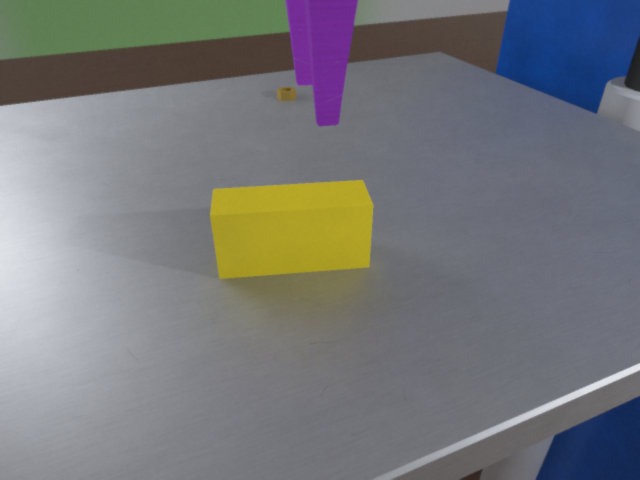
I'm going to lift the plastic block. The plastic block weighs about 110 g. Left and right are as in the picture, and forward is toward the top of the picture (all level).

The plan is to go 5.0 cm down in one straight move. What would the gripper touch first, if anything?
The plastic block
